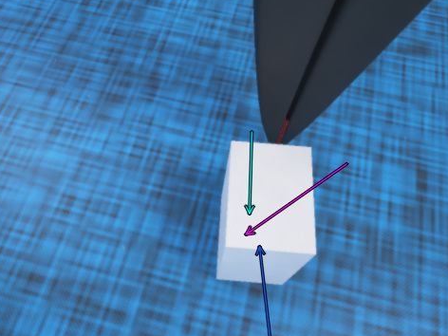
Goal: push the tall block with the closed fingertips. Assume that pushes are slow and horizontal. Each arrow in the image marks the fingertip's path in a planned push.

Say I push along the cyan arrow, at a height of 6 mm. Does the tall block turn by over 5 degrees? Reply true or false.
false
